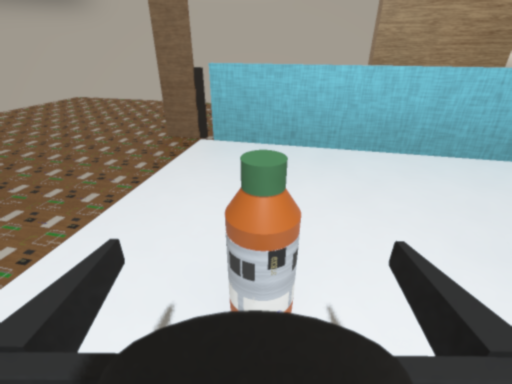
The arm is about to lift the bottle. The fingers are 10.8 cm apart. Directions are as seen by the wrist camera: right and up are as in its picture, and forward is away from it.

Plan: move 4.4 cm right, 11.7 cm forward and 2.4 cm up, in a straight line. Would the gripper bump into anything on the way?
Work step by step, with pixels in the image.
Path of the gripper's tip: [256, 251] to [309, 191]
Height above the table: 10.9 cm to 7.5 cm
After 9.8 cm, the body of the gripper hits the bottle at [262, 251].
Answer: Yes
